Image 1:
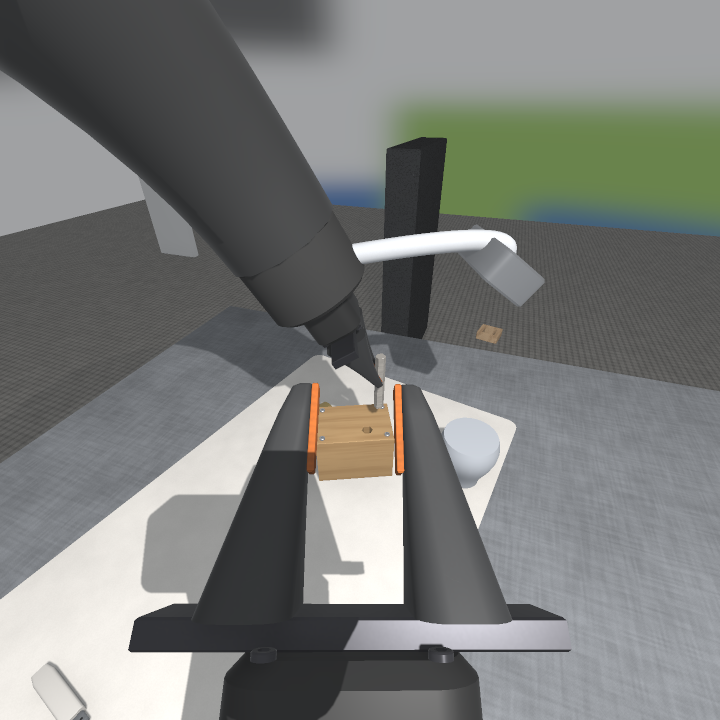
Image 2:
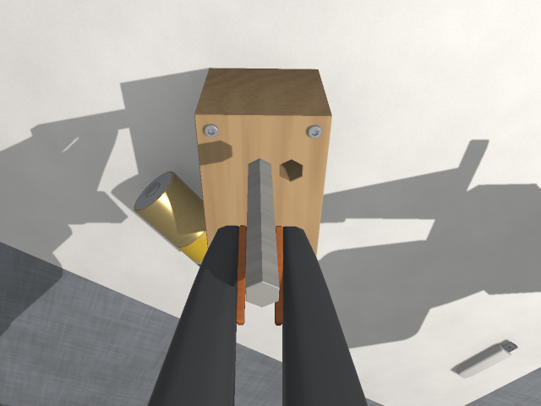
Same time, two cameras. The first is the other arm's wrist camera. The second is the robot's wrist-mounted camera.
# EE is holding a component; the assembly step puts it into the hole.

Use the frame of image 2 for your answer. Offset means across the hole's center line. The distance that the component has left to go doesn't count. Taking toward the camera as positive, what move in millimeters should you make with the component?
-12 mm
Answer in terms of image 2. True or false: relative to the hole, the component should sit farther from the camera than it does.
True
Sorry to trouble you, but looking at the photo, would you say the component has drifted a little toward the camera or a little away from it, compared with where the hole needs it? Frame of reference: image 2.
toward
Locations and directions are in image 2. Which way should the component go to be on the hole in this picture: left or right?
right
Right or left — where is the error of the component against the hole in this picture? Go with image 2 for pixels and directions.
Left
